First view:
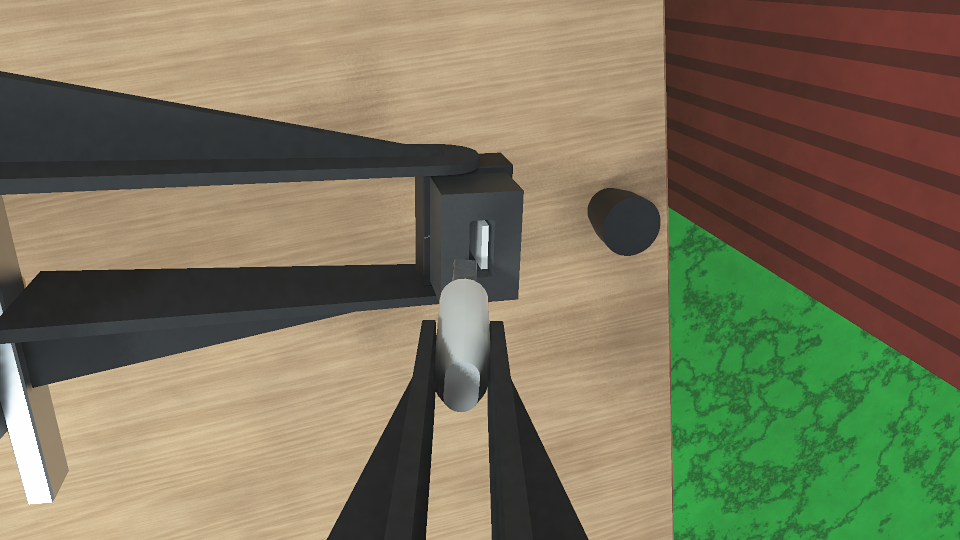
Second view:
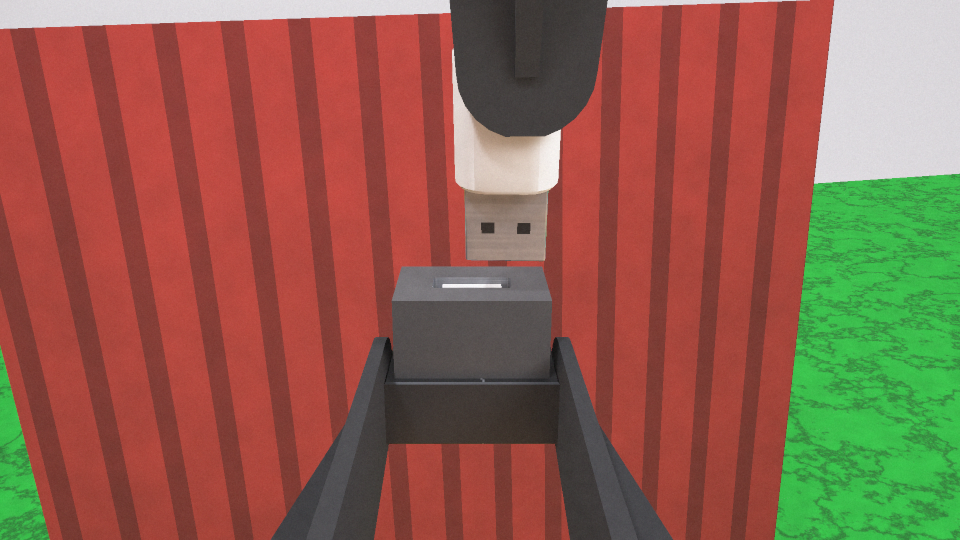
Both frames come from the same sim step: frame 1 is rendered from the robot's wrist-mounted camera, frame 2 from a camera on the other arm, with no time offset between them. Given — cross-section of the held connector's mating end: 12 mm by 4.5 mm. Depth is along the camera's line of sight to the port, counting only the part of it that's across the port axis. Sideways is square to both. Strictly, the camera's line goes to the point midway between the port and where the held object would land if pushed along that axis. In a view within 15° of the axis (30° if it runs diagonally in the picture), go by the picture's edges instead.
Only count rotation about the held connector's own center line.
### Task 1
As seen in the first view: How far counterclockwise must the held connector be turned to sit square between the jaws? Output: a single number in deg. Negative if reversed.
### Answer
3

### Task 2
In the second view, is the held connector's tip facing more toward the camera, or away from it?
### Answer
away
